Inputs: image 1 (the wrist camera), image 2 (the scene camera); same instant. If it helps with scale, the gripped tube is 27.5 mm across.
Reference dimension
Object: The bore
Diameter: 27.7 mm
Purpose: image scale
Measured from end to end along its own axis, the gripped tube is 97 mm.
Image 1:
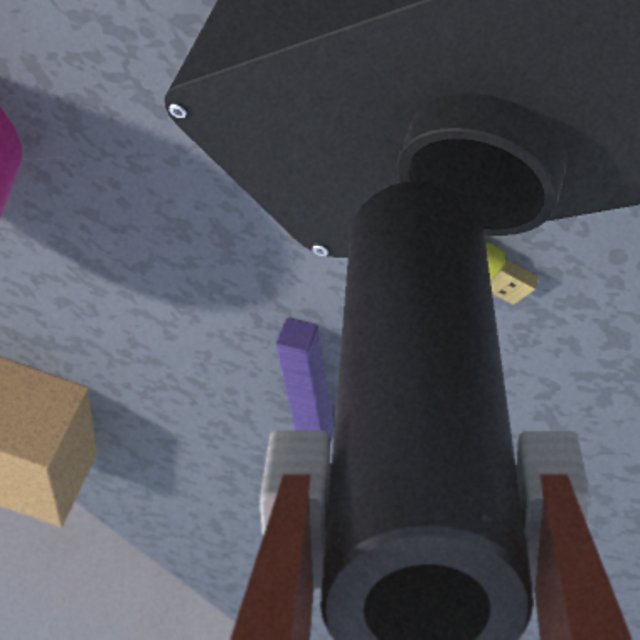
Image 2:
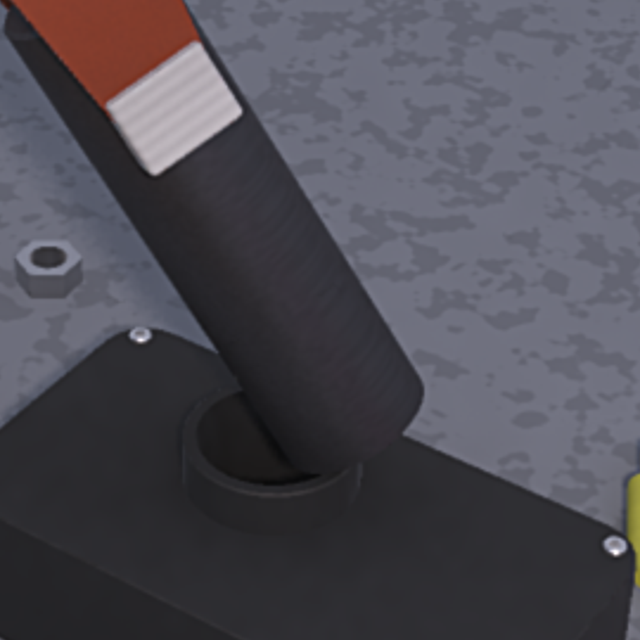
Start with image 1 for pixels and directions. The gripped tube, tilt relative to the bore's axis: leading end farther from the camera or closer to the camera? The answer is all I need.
farther
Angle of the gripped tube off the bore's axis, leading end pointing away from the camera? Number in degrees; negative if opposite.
29
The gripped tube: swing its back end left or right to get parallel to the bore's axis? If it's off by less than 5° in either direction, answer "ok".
left
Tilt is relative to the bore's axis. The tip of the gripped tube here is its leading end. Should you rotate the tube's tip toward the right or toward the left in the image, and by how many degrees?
Toward the right, 10°
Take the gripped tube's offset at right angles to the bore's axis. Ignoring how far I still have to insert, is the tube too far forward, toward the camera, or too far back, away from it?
It's too far back.
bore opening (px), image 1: (475, 186)
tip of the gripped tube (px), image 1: (417, 241)
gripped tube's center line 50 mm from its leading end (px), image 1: (421, 390)
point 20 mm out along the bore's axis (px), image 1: (449, 267)
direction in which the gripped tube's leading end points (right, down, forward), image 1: [-0.01, -0.49, 0.87]
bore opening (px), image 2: (272, 435)
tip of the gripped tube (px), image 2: (355, 419)
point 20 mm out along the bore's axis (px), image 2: (274, 348)
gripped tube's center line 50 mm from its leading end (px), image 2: (216, 204)
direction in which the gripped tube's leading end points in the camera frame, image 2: [0.49, 0.75, 0.44]
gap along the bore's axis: 8.1 mm
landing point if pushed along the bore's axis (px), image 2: (353, 454)
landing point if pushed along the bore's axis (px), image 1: (427, 210)
